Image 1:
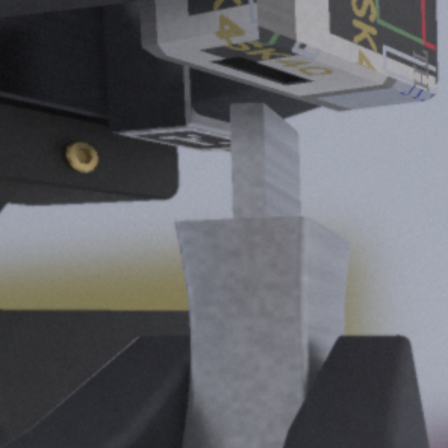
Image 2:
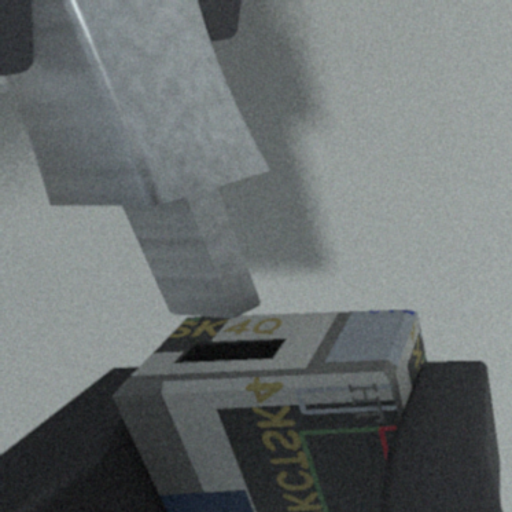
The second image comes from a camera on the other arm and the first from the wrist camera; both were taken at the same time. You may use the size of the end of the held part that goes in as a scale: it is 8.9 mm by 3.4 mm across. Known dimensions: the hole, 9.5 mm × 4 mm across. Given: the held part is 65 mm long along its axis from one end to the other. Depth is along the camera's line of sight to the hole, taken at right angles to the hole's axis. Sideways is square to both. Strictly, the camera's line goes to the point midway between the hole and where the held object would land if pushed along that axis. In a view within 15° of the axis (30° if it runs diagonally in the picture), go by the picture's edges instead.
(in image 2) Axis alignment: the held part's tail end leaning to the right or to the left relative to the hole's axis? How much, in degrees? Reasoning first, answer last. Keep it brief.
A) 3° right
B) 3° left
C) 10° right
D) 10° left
Tip at (216, 310)
20 mm back along its center line: (132, 107)
If it were straight, that would be at (145, 109)
The difference has a component of 12.1 px to the left
At about 13.28 px/mm, that's 12.1 / 13.28 = 0.9 mm
Its tail end leans asin(0.9 / 20) = 3° that way, so its tip points to the right
Final answer: B

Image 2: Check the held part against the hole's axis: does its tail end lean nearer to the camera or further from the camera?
further

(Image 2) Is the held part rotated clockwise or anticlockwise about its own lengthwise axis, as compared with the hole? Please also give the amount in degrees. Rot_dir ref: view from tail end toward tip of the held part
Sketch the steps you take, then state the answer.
Across its tip, its midline runs from (203, 316) to (229, 303)
Matched to the hole, that would run from (209, 316) to (223, 304)
So it's rolled about 25° clockwise
Final answer: clockwise, 25°
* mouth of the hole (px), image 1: (264, 72)
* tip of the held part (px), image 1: (265, 117)
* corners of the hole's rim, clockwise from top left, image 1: (212, 61), (240, 57), (312, 81), (285, 85)
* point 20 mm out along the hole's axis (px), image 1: (273, 255)
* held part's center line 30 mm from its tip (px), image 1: (274, 390)
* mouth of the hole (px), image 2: (231, 350)
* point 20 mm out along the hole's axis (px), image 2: (165, 164)
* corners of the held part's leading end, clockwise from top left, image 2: (173, 314), (199, 302), (259, 305), (234, 318)
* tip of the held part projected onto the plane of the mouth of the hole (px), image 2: (230, 350)
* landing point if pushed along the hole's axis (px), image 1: (263, 71)
